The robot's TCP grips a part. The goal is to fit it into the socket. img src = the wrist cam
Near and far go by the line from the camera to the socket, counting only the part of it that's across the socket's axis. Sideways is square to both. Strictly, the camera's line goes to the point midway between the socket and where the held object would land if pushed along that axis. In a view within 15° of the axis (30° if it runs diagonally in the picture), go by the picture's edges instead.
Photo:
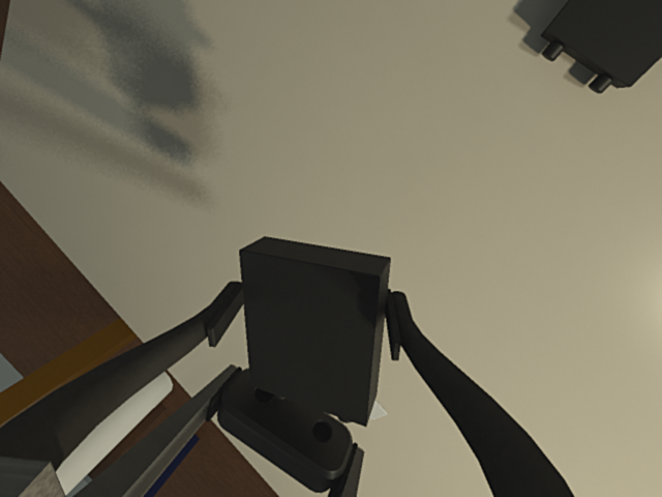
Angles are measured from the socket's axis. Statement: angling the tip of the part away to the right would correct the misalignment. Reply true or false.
false
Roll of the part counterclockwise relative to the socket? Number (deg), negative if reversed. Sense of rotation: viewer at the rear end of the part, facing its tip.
0
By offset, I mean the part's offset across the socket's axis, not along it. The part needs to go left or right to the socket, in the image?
Left
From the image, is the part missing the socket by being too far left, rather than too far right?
No
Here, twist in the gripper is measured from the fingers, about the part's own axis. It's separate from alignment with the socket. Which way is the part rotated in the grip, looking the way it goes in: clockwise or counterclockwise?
clockwise
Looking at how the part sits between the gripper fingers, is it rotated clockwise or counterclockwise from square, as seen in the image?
Clockwise
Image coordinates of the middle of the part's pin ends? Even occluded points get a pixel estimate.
(313, 403)
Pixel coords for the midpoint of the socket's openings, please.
(292, 411)
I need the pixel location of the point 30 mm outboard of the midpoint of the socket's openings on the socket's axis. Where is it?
(313, 371)
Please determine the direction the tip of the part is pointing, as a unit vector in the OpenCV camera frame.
[-0.03, 0.93, 0.36]
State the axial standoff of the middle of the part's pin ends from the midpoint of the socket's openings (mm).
10.2 mm
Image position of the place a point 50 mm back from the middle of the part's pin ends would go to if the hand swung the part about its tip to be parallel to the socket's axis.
(356, 326)
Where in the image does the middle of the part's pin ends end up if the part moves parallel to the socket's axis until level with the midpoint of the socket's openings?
(306, 416)
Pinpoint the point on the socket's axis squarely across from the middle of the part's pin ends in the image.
(299, 398)
